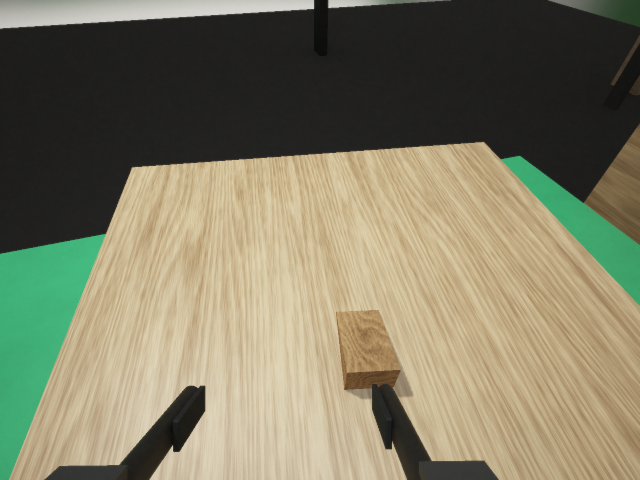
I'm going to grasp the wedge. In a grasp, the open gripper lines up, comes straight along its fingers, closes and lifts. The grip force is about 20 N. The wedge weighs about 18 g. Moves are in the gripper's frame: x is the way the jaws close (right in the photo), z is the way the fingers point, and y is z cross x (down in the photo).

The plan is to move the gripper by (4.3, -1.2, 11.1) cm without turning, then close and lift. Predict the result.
The fingers miss it, and close on air.

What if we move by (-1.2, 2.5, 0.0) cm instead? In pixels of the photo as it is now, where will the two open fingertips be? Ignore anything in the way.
(175, 459) and (341, 457)

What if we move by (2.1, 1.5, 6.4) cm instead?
(274, 373) and (389, 372)

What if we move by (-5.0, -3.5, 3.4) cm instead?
(126, 297) and (262, 297)
